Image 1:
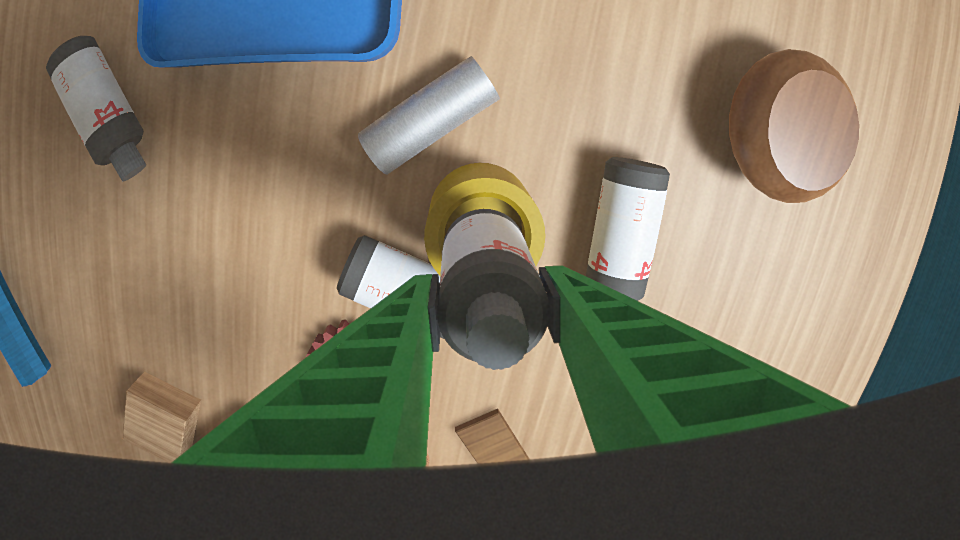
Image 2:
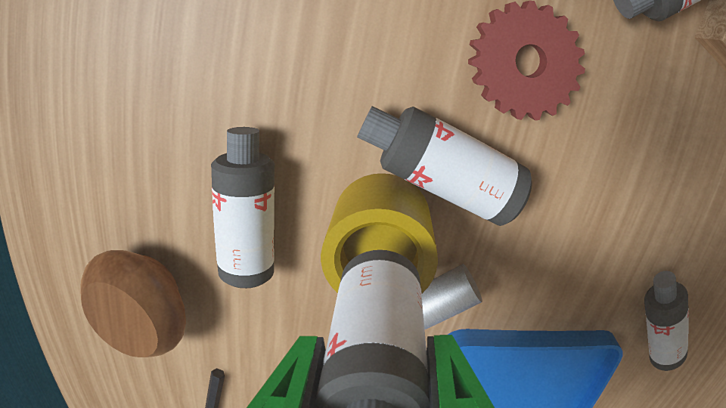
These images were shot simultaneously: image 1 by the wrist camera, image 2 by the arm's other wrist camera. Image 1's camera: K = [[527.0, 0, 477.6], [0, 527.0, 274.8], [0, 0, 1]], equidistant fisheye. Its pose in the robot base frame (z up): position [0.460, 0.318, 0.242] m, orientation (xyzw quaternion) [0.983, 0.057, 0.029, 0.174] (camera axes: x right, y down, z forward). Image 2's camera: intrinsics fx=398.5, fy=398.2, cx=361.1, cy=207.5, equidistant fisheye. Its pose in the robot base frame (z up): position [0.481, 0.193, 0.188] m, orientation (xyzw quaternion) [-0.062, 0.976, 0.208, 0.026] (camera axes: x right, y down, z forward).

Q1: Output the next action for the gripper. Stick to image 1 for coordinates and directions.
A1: Shift the held bottle 0.1 cm to the right. Then guide it straight in.
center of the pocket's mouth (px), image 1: (485, 238)
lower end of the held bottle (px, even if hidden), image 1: (483, 246)
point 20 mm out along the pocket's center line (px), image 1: (488, 255)
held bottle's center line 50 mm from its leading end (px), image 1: (492, 307)
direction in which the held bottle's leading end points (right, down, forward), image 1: [-0.03, -0.35, 0.94]
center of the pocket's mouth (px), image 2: (378, 262)
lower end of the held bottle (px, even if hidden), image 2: (380, 280)
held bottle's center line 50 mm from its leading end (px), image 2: (373, 396)
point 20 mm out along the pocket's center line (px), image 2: (376, 295)
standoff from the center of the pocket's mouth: 1.1 cm
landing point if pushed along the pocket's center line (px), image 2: (381, 263)
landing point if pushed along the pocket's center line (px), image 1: (482, 237)
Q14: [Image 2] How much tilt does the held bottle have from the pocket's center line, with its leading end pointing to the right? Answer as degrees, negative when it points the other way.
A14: -0.2
